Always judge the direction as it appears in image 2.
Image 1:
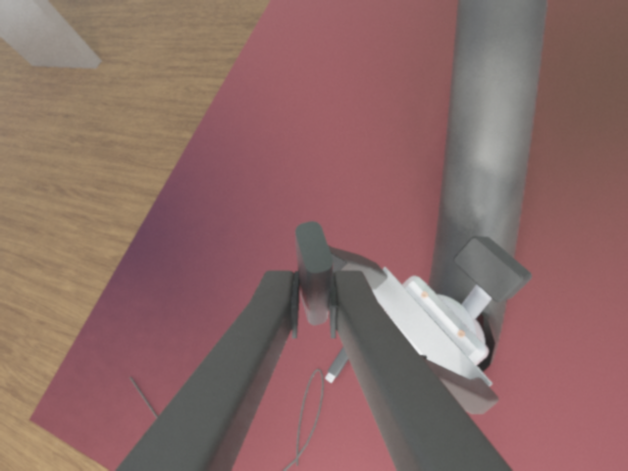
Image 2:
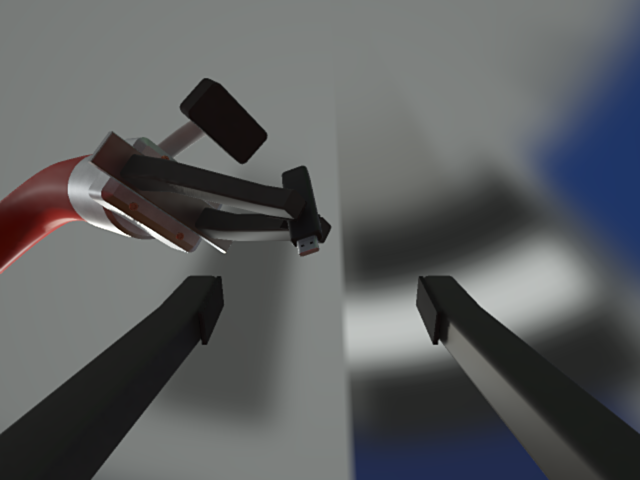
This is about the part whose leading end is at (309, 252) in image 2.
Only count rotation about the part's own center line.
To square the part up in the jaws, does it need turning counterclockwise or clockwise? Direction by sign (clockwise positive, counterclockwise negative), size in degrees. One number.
-16
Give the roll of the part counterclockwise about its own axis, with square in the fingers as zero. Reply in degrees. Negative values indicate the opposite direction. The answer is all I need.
-16
